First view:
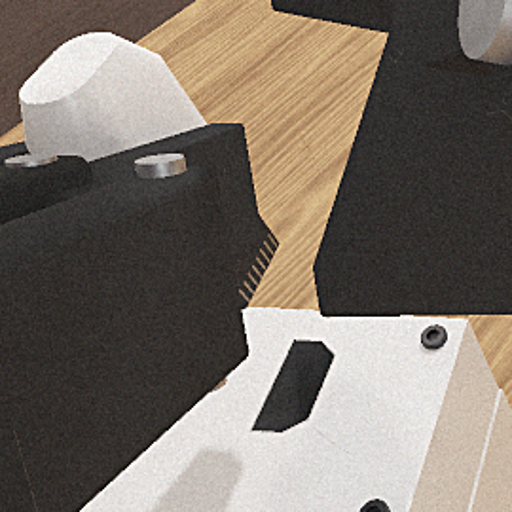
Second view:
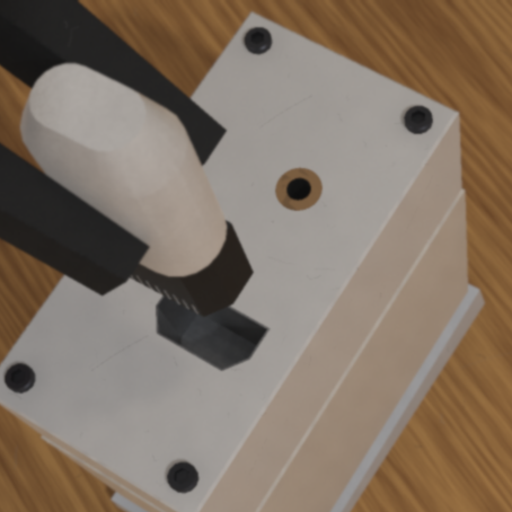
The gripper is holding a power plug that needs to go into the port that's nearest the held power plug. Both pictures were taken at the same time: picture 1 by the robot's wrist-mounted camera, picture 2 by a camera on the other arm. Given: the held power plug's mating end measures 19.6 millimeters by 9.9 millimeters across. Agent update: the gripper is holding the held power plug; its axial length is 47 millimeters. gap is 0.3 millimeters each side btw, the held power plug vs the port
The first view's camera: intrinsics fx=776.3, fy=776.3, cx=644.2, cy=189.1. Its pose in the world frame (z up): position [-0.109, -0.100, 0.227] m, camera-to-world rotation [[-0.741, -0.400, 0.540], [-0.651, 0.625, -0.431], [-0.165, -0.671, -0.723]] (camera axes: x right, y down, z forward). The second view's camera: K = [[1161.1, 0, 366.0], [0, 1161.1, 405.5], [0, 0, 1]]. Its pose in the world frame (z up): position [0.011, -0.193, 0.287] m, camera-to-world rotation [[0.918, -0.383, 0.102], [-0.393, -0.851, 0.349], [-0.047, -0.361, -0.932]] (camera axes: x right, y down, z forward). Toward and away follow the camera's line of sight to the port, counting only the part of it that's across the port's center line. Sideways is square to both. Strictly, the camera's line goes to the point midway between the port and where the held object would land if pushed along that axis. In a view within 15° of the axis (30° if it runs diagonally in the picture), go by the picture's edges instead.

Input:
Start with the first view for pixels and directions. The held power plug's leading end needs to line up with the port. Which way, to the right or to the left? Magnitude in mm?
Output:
Left, 3.9 mm
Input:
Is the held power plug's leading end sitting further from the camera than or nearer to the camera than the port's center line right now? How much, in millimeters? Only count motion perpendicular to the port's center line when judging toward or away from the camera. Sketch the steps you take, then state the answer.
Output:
The first view: tip at (238, 274), port at (297, 384)
The second view: tip at (184, 271), port at (205, 327)
Let g be the gap along the axis, d the offset away from the first view's camera, and s the offset to the right in the first view
s ≈ 3.9 mm
In the first view it looks 21.6 mm out along the axis: 0.63 g + 0.78 d - 0.01 s = 21.6
In the second view it looks 1.8 mm across the axis (right is positive): 0.98 d - 0.21 s = 1.8
Solving: g = 31.0 mm, d = 2.7 mm
So: Further, 2.7 mm
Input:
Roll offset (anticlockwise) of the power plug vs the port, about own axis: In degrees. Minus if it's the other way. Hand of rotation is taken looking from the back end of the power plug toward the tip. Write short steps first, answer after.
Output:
Across its tip, its midline runs from (213, 322) to (261, 231)
Matched to the port, that would run from (211, 322) to (262, 231)
So it's rolled about 2° anticlockwise
So: 2
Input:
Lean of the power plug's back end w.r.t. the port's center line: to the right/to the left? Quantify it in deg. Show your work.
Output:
Tip at (238, 274)
30 mm back along its center line: (141, 154)
If it were straight, that would be at (144, 154)
The difference has a component of 2.4 px to the left
At about 7.63 px/mm, that's 2.4 / 7.63 = 0.3 mm
Its back end leans asin(0.3 / 30) = 1° that way, so its tip points to the right
So: Left, 1°
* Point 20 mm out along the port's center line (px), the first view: (253, 331)
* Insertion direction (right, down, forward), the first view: [0.08, 0.67, 0.74]
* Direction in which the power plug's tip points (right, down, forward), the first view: [0.09, 0.67, 0.74]
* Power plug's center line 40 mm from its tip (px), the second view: (104, 136)
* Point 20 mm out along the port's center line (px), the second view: (178, 284)
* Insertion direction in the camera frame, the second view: [0.09, 0.29, 0.95]
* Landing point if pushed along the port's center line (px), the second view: (226, 340)
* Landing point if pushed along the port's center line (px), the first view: (308, 364)
